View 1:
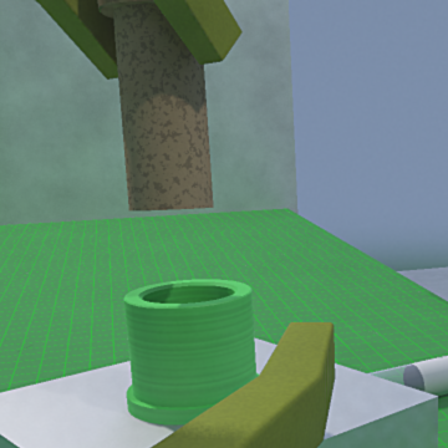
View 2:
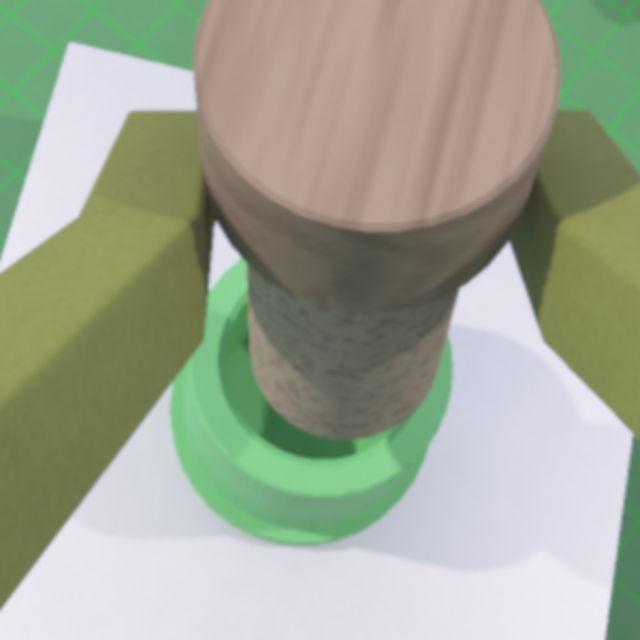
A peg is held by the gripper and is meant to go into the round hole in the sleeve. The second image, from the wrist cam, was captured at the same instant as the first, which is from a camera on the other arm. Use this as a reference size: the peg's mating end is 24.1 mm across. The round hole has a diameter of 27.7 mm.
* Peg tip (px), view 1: (171, 209)
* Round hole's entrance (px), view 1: (188, 292)
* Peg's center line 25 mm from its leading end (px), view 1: (165, 122)
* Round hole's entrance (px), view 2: (321, 360)
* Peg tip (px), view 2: (344, 346)
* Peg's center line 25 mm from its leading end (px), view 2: (352, 274)
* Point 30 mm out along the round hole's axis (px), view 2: (345, 303)
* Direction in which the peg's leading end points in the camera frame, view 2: [0.00, 0.48, 0.88]
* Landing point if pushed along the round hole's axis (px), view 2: (323, 391)
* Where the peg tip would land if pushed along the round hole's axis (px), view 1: (178, 295)
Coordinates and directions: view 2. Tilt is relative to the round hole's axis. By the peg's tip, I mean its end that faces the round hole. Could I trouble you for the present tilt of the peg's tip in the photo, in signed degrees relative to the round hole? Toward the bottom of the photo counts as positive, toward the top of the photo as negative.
+4°
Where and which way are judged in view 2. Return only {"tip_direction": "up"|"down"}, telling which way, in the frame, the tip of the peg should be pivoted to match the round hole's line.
{"tip_direction": "up"}
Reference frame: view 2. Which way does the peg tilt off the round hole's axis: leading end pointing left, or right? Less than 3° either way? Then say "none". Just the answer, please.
Right
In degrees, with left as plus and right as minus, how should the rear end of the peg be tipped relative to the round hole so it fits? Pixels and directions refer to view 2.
-4°
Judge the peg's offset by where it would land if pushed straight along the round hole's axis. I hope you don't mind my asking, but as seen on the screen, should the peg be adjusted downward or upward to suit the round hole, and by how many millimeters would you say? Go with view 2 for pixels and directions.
Upward, 4.4 mm
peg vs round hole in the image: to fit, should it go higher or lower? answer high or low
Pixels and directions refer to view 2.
high
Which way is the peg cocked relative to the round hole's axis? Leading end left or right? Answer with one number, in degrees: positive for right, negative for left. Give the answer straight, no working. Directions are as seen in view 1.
0
